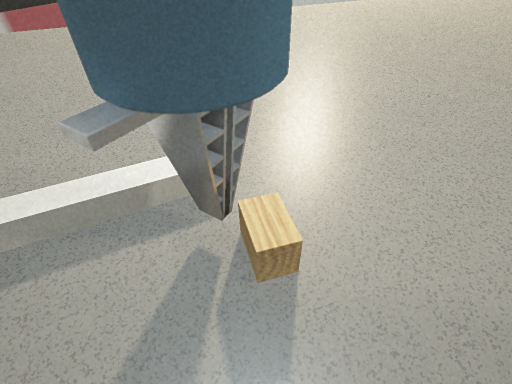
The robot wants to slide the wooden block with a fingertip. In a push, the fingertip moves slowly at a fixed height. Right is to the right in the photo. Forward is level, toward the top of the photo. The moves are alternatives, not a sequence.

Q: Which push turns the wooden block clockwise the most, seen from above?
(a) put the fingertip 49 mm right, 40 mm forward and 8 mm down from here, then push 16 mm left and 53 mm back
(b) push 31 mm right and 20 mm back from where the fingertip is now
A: (b)

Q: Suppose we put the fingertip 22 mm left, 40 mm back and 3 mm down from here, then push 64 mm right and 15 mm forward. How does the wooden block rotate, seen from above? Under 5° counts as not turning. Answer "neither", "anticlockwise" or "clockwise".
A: anticlockwise

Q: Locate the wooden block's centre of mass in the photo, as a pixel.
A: (267, 235)

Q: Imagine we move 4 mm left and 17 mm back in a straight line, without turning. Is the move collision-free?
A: Yes.
